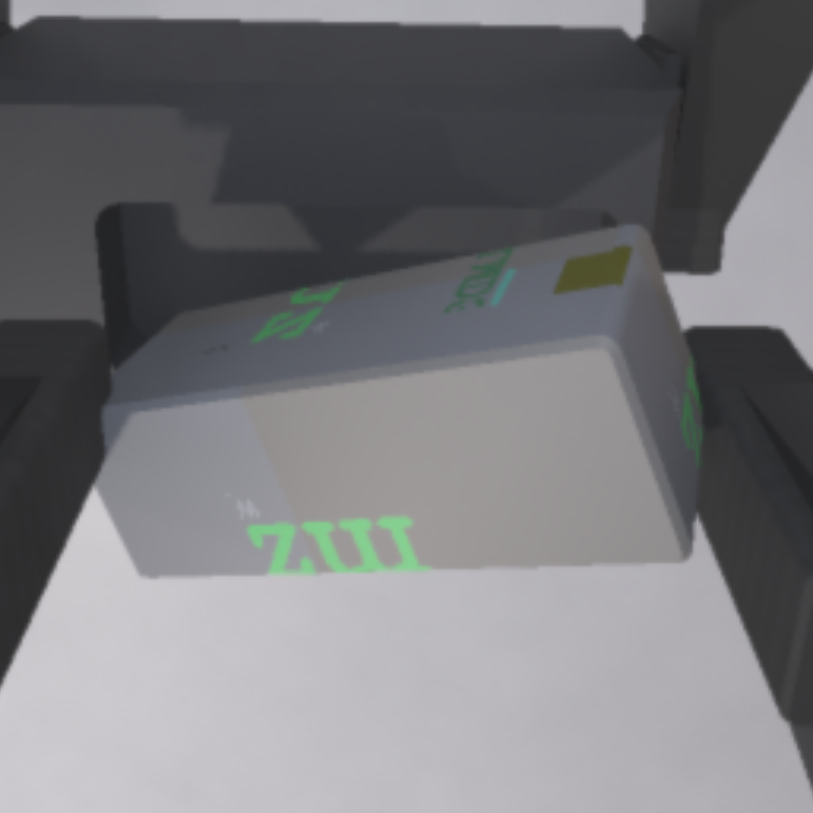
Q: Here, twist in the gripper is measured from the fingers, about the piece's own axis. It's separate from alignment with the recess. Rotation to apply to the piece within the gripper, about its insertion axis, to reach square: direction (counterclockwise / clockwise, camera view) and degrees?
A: clockwise, 24°

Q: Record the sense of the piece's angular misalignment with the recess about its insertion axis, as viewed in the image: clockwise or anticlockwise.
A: anticlockwise

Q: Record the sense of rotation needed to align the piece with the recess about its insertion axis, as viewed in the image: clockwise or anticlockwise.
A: clockwise

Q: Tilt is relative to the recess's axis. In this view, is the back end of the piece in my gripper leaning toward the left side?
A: Yes

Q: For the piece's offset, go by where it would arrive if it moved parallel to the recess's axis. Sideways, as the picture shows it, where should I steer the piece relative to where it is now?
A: Further left

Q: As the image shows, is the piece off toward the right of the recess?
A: Yes
